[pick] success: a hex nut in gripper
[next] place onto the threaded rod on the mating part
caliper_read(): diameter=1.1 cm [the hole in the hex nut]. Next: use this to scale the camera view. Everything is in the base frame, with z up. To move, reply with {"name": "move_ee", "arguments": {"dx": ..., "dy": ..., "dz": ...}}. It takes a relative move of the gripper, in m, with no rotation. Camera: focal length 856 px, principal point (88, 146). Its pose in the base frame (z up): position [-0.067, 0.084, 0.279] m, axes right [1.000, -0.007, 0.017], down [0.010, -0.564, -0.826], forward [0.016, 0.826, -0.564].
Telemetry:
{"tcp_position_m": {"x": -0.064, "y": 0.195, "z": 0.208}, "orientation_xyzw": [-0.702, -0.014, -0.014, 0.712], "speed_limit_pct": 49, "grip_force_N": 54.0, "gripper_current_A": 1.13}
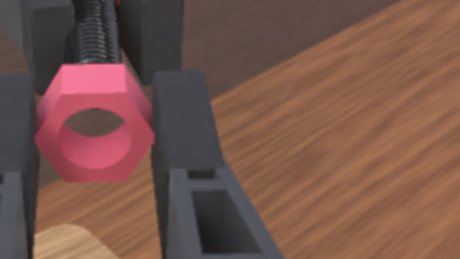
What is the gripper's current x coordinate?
-0.064
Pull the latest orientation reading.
[-0.702, -0.014, -0.014, 0.712]
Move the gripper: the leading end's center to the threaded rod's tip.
{"name": "move_ee", "arguments": {"dx": 0.000, "dy": 0.007, "dz": 0.000}}
